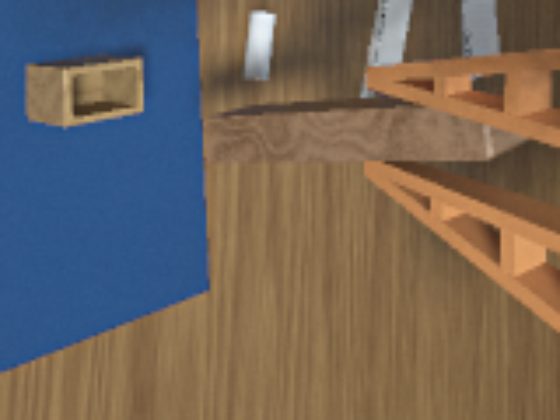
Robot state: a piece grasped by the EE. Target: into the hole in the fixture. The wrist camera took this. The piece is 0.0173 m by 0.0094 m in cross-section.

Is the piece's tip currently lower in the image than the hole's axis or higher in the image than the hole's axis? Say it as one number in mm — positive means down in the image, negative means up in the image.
5.0
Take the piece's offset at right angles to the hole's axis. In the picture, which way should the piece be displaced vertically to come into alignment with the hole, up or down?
Up
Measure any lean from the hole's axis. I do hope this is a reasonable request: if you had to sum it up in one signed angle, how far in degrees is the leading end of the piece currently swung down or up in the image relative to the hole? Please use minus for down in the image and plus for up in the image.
-8°
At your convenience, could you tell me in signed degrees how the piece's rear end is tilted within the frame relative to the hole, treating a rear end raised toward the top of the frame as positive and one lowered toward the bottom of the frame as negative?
+8°
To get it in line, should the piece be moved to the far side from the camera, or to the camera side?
To the camera side, 14.6 mm.
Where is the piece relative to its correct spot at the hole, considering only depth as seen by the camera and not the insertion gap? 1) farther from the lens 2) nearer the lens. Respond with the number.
1
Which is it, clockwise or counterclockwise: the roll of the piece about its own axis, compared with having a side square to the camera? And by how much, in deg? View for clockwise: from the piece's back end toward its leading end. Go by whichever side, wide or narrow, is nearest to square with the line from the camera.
Counterclockwise, 9°
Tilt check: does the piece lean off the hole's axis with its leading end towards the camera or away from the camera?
Towards
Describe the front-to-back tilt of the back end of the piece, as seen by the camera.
Leaning away from the camera
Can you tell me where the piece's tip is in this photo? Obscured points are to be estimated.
x=229, y=132
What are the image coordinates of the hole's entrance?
x=106, y=91
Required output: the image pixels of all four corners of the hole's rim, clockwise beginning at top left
x=71, y=75, x=137, y=65, x=138, y=106, x=72, y=118
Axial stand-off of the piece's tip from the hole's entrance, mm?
29.4 mm
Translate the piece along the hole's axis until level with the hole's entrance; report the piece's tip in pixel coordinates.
x=152, y=120
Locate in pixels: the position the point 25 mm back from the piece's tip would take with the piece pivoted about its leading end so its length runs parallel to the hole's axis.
x=309, y=146
